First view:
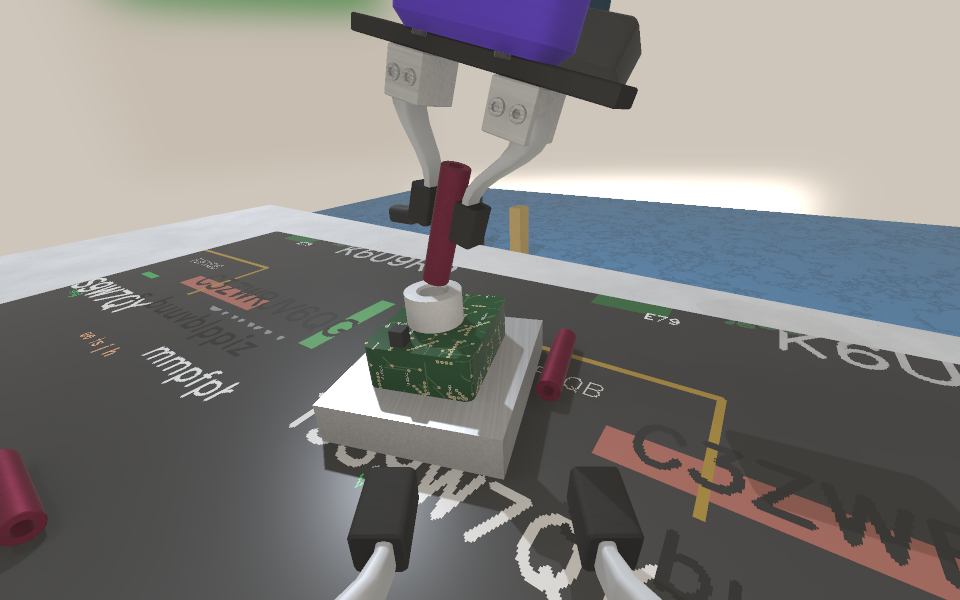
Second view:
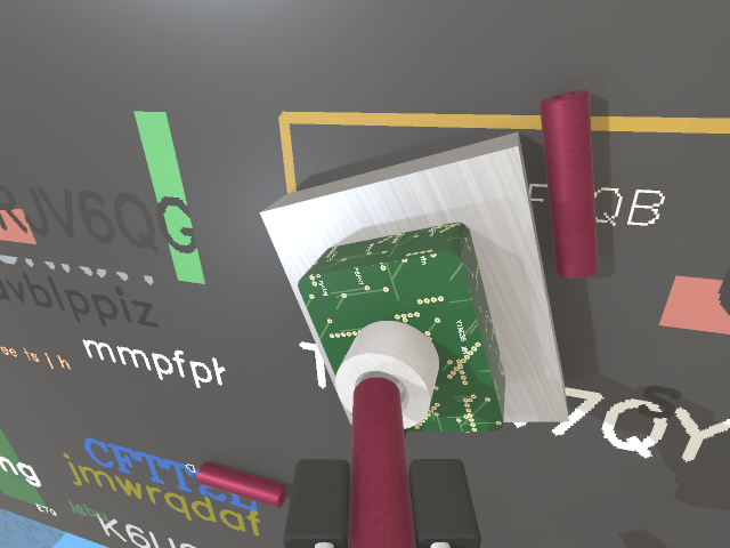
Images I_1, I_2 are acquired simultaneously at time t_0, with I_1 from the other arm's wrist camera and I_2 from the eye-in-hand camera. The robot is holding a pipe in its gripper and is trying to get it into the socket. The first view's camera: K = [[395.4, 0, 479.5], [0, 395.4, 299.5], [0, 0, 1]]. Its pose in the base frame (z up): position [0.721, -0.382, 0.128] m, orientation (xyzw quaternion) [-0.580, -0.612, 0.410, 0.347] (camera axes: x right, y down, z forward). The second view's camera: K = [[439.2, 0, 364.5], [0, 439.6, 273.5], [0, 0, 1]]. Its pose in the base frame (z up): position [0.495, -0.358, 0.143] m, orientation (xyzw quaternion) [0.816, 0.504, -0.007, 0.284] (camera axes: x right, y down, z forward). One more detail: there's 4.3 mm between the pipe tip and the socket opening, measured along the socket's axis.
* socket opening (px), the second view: [381, 393]
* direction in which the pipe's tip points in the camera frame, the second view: [0.00, -0.45, 0.89]
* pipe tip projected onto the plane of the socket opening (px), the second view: [381, 384]
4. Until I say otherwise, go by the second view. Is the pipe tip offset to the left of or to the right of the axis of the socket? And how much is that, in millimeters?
left, 0.9 mm
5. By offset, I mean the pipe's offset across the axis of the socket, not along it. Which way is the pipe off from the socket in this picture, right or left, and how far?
Left, 0.9 mm
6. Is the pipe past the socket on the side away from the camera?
No
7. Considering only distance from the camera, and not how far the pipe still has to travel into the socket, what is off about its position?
It is too close to the camera
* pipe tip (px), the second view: [376, 395]
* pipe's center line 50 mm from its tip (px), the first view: [455, 171]
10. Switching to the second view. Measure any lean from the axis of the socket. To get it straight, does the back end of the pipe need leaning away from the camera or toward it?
Away from the camera
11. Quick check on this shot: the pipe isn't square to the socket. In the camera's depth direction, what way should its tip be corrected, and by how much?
Toward the camera, 7°
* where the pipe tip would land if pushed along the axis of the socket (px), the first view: [436, 287]
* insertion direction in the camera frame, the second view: [0.30, -0.46, 0.84]
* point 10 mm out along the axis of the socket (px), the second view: [370, 420]
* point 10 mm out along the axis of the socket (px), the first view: [430, 269]
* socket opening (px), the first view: [432, 289]
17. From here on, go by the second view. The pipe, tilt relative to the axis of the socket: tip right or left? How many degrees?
left, 16 degrees
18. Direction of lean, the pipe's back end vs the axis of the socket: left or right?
right
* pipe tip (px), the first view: [435, 278]
